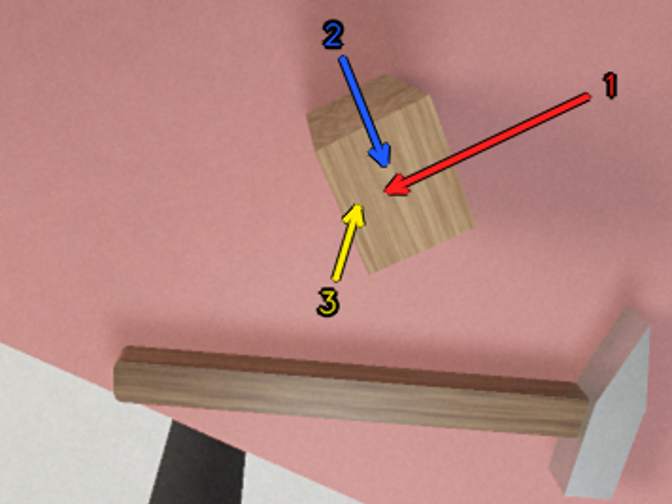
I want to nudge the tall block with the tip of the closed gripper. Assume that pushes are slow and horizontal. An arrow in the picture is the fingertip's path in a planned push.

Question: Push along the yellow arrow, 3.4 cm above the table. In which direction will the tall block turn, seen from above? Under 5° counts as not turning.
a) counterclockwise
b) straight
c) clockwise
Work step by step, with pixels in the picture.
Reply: The push goes from [335, 278] to [357, 207].
In the picture, it goes mostly up.
The center of mass is at [378, 162]. Projected to the push's height, it's at [374, 156].
The push's line passes through the center of mass.
Pushing up, through the center of mass, slides it with almost no turn.
Answer: b
